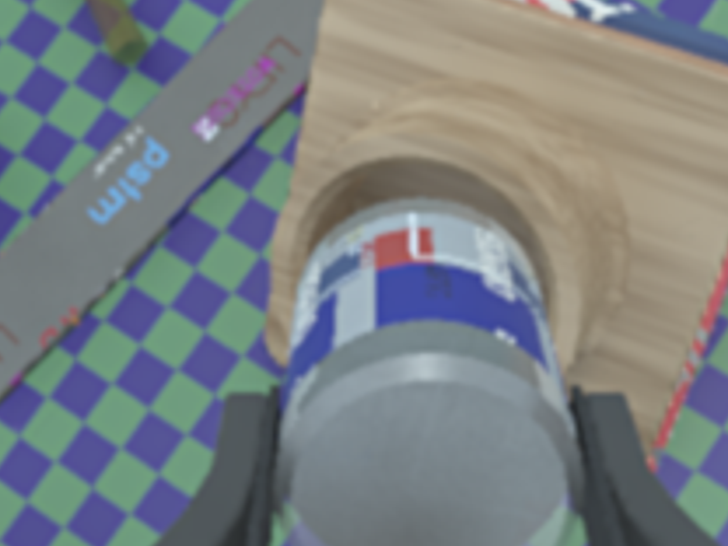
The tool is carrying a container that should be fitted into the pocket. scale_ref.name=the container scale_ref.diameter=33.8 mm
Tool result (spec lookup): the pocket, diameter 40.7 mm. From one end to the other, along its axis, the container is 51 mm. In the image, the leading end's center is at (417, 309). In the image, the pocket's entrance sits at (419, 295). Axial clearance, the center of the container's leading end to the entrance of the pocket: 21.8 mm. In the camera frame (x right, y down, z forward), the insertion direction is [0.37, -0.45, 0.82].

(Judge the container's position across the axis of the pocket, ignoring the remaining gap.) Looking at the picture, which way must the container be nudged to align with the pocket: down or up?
Down
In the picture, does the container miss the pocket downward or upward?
It misses upward in the picture.
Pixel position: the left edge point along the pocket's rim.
(300, 276)
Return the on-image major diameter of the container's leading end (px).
214 px
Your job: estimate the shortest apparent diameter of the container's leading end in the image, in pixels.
194 px
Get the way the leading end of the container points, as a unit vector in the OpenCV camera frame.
[0.00, -0.49, 0.87]
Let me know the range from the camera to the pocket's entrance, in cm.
22.0 cm
